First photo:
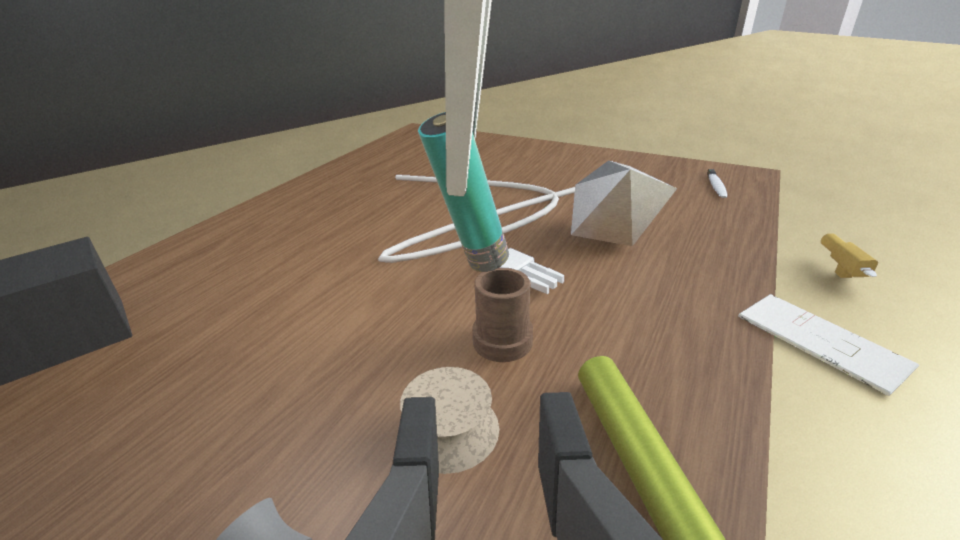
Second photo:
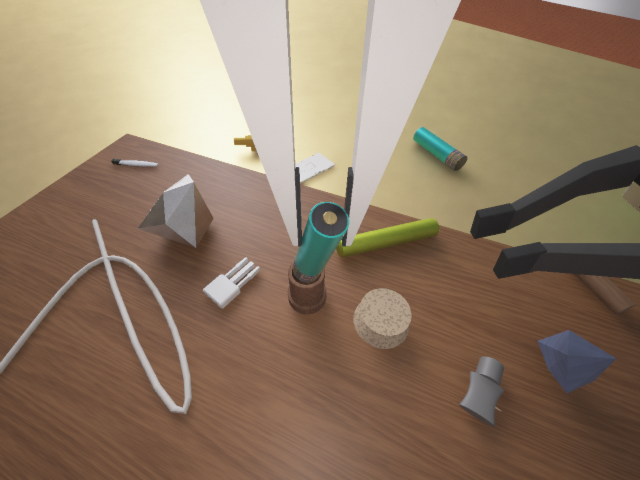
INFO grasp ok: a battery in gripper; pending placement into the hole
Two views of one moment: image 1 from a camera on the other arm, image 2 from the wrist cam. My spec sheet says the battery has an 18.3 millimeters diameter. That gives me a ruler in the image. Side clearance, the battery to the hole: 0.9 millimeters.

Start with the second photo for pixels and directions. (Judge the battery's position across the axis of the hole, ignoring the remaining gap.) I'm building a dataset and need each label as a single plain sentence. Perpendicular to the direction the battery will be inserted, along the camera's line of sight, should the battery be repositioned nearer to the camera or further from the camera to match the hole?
It should be repositioned further from the camera.

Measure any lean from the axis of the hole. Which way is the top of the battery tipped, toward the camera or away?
toward

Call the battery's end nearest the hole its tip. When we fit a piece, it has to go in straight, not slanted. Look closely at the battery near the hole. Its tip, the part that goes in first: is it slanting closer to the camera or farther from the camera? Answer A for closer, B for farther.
B

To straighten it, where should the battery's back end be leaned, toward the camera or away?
It should be leaned away from the camera.

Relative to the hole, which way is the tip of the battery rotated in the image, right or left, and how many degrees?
Left, 9.4 degrees
